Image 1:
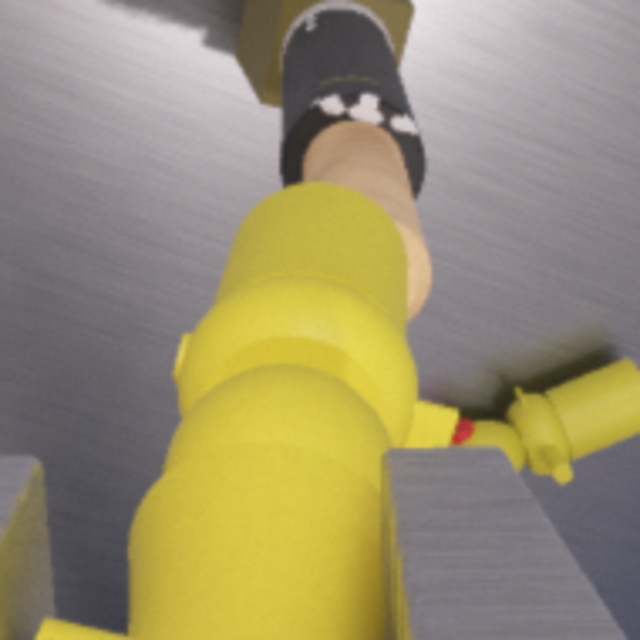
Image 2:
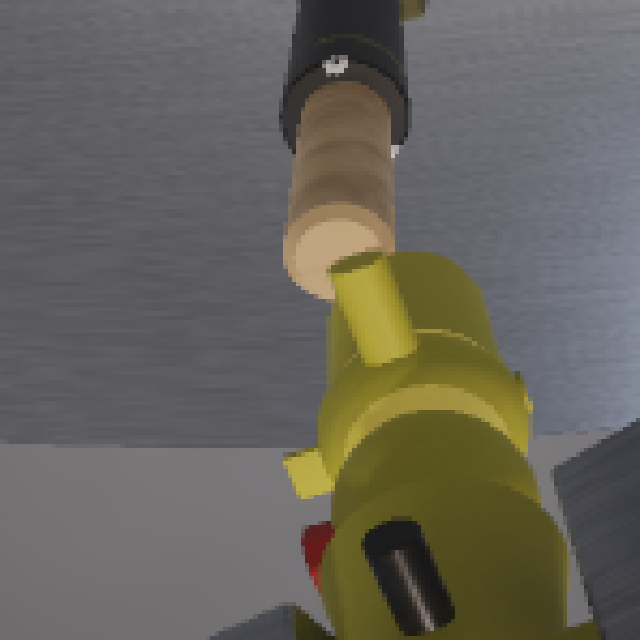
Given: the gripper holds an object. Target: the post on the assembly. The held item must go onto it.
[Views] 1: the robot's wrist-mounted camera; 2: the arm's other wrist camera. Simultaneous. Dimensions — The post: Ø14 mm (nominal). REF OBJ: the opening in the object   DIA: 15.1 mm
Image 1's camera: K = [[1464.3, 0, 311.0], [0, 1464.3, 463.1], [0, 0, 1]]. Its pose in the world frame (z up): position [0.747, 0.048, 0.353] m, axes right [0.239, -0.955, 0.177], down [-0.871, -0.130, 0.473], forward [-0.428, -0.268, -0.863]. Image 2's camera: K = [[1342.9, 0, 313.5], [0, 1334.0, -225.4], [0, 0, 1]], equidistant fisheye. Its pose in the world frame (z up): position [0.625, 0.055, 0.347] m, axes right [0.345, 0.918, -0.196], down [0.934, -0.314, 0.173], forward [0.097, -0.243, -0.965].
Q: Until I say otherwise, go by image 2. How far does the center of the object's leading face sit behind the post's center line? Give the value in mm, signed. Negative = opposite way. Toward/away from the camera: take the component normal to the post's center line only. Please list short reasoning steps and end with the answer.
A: Image 2: leading end at (408, 321), post at (339, 258)
Image 1: leading end at (318, 267), post at (369, 281)
Let g be the gap along the axis, d the offset away from image 2's camera, and s the offset to the right in image 2
s ≈ 8.1 mm
In image 2 it looks 7.1 mm out along the axis: 0.46 g + 0.89 d - 0.05 s = 7.1
In image 1 it looks -2.2 mm out along the axis: 0.33 g - 0.71 d - 0.62 s = -2.2
Solving: g = 12.6 mm, d = 1.9 mm
So: 1.9
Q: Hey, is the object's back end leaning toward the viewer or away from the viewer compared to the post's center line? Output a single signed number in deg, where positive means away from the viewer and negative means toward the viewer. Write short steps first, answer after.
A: Leading end at (408, 321)
50 mm back along its center line: (442, 560)
If it were straight, that would be at (422, 609)
The difference has a component of 46.3 px toward the viewer
At about 8.68 px/mm, that's 46.3 / 8.68 = 5.3 mm
Its back end leans asin(5.3 / 50) = 6° that way, so its leading end points away from the viewer
So: -6
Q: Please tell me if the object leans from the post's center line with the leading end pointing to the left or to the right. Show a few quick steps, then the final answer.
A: Leading end at (408, 321)
50 mm back along its center line: (442, 560)
If it were straight, that would be at (422, 609)
The difference has a component of 18.4 px to the right
At about 12.38 px/mm, that's 18.4 / 12.38 = 1.5 mm
Its back end leans asin(1.5 / 50) = 2° that way, so its leading end points to the left
So: left
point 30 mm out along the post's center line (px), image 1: (384, 390)
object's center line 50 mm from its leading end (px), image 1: (272, 542)
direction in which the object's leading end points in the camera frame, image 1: [0.07, -0.51, 0.86]
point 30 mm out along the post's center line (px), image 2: (333, 388)
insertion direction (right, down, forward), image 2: [0.04, -0.12, 0.99]
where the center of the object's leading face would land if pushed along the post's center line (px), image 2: (405, 271)
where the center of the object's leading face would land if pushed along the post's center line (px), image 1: (317, 229)
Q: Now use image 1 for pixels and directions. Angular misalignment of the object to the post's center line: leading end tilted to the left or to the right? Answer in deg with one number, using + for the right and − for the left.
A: 5
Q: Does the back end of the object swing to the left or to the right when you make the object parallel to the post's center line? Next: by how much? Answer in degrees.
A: right, 5°
